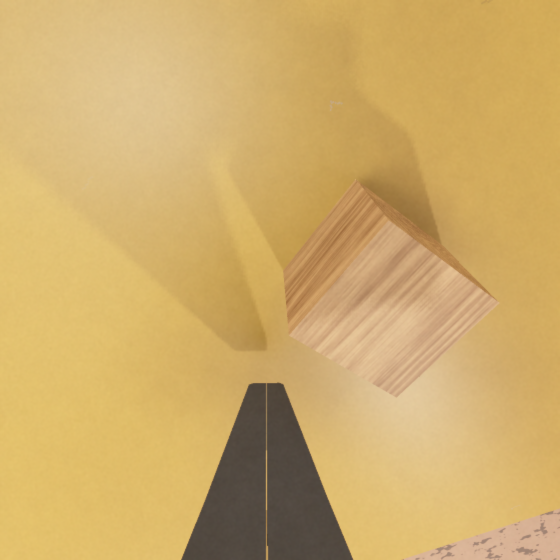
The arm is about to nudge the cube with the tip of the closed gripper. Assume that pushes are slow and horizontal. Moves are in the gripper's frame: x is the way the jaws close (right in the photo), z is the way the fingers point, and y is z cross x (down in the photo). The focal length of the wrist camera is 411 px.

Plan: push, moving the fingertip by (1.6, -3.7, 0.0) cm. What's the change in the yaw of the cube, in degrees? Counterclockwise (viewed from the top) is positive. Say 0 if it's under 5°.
-9
